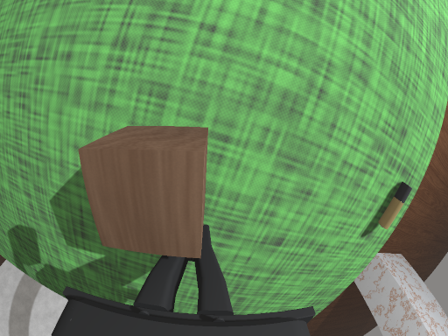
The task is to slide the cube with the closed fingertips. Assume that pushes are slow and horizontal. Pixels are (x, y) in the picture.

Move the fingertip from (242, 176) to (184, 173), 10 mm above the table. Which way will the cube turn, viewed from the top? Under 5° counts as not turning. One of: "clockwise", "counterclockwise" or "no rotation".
no rotation
